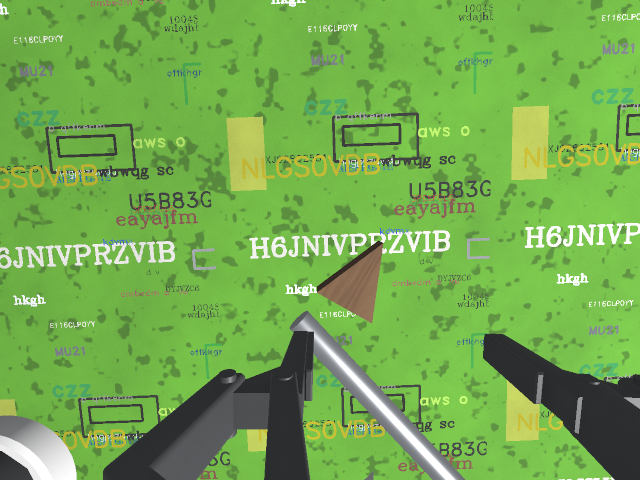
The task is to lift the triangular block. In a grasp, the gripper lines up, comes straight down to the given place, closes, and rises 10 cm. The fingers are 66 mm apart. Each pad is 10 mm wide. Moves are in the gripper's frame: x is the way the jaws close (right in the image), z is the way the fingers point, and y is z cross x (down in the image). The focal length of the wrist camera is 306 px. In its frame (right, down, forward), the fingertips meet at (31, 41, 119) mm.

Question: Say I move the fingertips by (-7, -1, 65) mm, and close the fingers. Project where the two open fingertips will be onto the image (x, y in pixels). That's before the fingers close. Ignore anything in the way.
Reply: (303, 295) and (412, 297)

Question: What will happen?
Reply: A finger catches its edge, and pushes it aside.
